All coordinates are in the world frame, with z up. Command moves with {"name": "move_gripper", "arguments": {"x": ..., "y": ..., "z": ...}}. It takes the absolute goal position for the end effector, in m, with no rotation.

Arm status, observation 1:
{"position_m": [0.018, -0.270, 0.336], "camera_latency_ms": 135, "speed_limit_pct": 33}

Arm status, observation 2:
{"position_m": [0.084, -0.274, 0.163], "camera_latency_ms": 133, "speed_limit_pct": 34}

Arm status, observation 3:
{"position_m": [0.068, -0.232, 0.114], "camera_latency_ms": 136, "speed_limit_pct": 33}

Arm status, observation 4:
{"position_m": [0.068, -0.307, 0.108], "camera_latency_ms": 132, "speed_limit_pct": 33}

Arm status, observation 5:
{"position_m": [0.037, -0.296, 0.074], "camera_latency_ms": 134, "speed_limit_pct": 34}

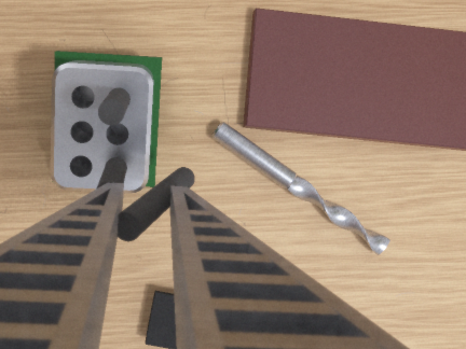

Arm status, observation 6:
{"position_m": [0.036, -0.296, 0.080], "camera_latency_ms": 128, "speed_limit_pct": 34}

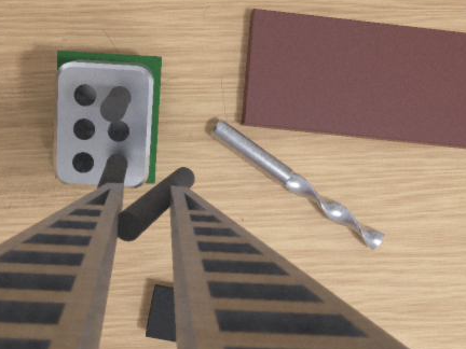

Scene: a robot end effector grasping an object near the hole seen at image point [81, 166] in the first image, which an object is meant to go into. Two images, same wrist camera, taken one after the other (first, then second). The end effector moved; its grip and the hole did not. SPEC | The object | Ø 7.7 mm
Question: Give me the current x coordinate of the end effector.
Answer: 0.036
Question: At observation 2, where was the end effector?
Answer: [0.084, -0.274, 0.163]
